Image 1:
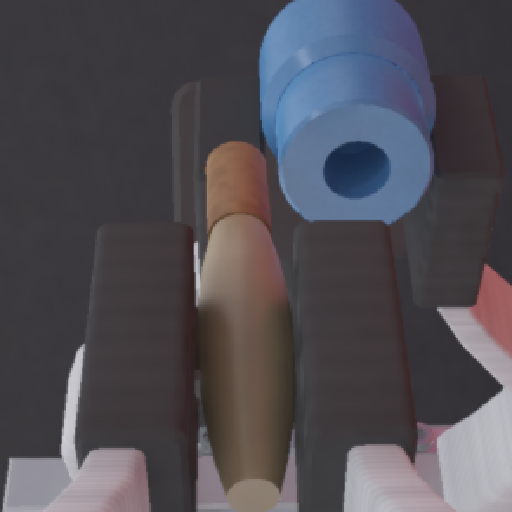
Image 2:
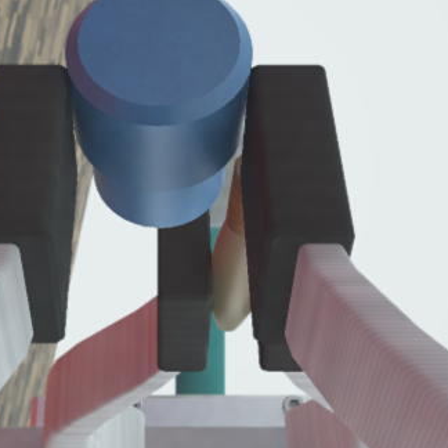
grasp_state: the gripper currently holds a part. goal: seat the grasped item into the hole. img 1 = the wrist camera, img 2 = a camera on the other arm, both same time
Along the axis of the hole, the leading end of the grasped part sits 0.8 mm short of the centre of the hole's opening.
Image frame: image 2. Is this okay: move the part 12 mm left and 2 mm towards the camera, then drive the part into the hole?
No. Swing the part's back end 2 degrees away from the camera, pivoting on its leading end. Then make that move, and guide it straight in.
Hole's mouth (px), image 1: (356, 170)
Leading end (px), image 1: (236, 165)
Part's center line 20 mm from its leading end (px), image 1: (243, 298)
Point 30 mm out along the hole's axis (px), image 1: (386, 373)
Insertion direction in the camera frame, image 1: [-0.02, -0.64, 0.76]
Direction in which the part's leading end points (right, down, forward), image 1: [-0.04, -0.67, 0.74]
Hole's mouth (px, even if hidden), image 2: (159, 172)
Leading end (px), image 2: (258, 167)
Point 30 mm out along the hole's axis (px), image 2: (159, 283)
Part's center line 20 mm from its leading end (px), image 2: (242, 250)
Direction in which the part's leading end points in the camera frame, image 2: [0.03, -0.56, -0.83]
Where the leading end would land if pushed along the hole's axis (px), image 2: (259, 164)
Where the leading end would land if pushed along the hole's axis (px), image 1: (236, 161)
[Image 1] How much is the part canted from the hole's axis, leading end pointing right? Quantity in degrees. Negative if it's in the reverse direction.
-1
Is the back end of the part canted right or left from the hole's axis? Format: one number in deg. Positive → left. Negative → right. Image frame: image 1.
-1
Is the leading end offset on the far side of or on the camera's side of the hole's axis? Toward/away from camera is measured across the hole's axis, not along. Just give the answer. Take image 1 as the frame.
Camera's side
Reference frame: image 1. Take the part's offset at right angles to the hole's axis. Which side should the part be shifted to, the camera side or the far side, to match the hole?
The far side, 2 mm.
